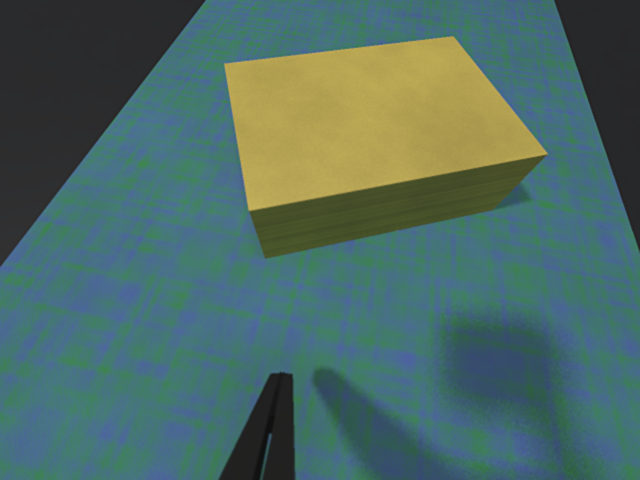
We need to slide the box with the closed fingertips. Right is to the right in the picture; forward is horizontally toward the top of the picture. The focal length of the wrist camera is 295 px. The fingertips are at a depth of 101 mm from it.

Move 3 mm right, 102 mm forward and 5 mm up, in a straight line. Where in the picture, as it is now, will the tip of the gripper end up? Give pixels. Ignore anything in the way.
(299, 148)

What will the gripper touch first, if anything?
The box

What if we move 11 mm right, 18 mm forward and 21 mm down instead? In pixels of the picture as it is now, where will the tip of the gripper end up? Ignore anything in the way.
(313, 334)
